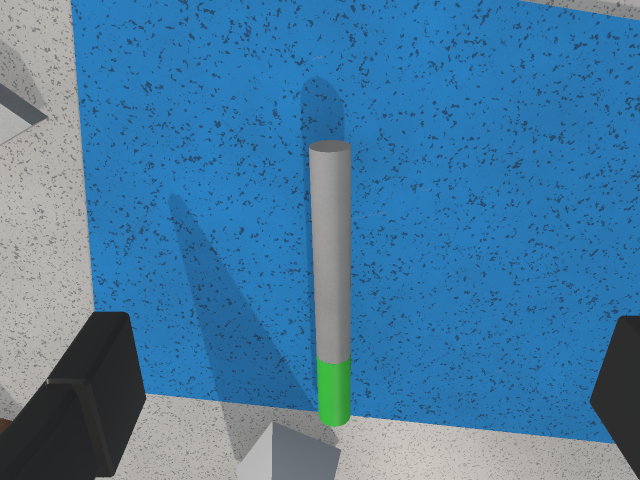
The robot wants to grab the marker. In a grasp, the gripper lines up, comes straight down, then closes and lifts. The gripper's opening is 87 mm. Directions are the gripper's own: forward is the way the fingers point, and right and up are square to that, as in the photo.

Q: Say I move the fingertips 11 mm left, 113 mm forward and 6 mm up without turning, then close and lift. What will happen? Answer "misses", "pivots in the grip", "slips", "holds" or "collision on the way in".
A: holds

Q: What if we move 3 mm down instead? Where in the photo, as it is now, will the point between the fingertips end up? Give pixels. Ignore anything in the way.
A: (369, 371)

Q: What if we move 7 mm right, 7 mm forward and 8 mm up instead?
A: (405, 304)

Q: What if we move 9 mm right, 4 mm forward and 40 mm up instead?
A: (436, 143)

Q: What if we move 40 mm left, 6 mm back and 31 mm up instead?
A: (118, 222)
